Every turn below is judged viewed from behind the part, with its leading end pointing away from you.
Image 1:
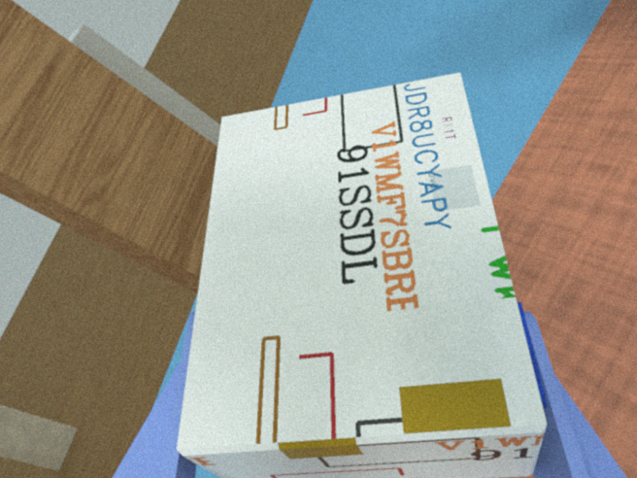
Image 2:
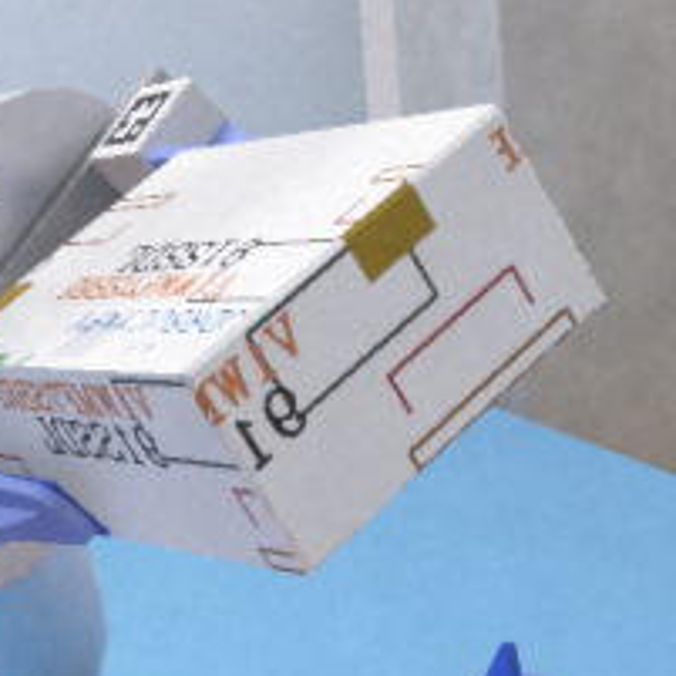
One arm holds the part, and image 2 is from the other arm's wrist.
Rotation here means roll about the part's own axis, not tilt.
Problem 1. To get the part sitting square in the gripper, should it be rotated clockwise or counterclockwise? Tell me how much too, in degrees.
Clockwise, 14 degrees
